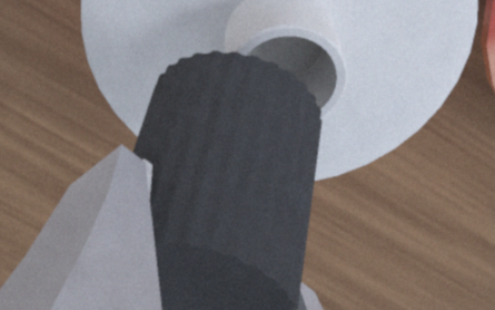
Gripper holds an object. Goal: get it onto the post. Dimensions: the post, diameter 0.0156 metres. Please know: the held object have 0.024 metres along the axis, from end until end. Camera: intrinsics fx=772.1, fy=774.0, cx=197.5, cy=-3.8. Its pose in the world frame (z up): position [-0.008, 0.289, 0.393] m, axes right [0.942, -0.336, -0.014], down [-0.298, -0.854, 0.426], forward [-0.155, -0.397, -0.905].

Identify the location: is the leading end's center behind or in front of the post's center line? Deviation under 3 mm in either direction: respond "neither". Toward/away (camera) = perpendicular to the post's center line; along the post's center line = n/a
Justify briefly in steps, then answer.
Leading end at [236, 110], post at [287, 79]
Gap along the axis ≈ 4.7 mm
Pushed straight on, it lands at [235, 89]
Its miss has a component of 4.3 px away from the viewer
Scale that way ≈ 6.64 px/mm
Offset = 4.3 / 6.64 = 0.6 mm
Final answer: neither
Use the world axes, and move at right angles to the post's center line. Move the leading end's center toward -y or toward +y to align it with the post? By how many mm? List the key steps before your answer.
Move to the right ≈ 6.7 mm, along [0.98, -0.21, 0.00]
Move away from the viewer ≈ -0.6 mm, along [-0.21, -0.98, 0.00]
y: 6.7 × -0.21 + -0.6 × -0.98 = -0.8 mm
Final answer: -y, 0.8 mm
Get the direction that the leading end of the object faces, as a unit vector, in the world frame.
[0.29, 0.22, -0.93]
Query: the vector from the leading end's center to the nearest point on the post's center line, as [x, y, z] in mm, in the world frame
[6.7, -0.8, 0.0]
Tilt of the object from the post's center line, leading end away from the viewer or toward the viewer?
Toward
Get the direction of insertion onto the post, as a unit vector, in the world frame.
[0.00, 0.00, -1.00]
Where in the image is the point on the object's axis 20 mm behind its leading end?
[202, 257]
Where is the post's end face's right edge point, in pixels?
[347, 73]
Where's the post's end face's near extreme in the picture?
[281, 26]
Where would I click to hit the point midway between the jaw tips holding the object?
[198, 234]
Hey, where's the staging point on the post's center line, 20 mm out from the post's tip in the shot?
[304, 179]
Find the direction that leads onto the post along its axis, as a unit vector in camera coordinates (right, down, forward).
[0.01, -0.43, 0.90]
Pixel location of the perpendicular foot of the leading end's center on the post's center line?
[290, 100]
